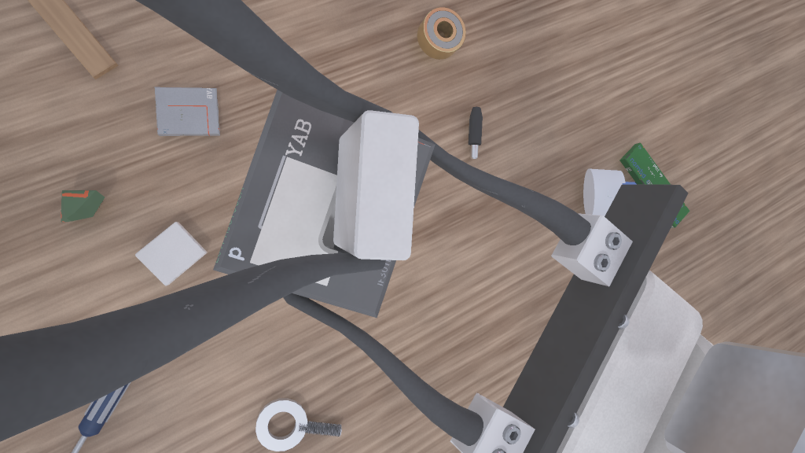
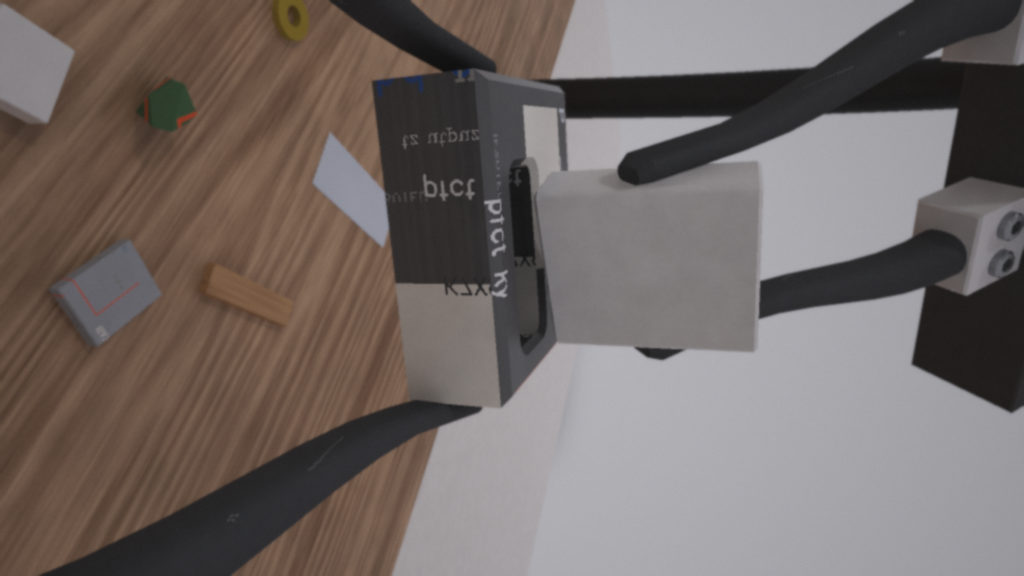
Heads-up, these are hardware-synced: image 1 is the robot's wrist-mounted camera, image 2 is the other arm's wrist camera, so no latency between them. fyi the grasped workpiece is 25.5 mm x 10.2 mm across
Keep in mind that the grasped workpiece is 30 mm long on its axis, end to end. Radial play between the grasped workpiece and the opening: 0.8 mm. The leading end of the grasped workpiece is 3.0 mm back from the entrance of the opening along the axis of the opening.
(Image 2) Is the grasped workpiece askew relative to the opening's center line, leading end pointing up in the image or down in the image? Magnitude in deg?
0.0°
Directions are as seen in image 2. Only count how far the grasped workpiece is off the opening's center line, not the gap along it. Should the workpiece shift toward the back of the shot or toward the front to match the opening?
Toward the front
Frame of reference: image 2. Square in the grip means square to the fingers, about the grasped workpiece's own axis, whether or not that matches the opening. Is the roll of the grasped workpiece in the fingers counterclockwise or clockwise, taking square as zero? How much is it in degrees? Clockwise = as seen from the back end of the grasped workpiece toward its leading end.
0.0°
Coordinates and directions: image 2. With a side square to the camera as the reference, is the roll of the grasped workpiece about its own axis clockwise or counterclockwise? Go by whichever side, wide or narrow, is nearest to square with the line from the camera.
counterclockwise
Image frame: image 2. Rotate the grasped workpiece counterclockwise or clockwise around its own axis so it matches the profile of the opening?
clockwise
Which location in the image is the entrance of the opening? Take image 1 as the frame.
(362, 199)
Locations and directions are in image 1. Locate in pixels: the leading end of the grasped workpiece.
(358, 192)
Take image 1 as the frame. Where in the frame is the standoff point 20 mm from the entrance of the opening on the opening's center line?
(380, 197)
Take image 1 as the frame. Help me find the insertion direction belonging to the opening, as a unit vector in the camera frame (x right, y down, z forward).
[-0.26, -0.04, 0.96]
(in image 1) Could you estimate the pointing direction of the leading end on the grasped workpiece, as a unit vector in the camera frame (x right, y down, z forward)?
[-0.26, -0.04, 0.96]
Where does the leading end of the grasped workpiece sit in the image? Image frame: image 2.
(552, 259)
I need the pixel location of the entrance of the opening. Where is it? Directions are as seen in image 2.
(529, 255)
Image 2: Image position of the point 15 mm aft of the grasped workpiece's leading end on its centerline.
(651, 259)
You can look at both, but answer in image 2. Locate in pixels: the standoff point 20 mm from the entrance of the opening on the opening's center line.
(664, 255)
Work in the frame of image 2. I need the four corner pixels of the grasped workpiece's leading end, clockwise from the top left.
(550, 173), (568, 311), (555, 342), (533, 196)
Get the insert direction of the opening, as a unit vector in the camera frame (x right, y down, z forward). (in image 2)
[-0.94, -0.01, 0.34]
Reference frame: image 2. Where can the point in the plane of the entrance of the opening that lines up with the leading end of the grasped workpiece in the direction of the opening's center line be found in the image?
(534, 259)
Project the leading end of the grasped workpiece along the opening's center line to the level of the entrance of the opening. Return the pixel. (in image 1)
(355, 192)
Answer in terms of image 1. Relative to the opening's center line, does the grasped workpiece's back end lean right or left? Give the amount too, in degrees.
0.0°
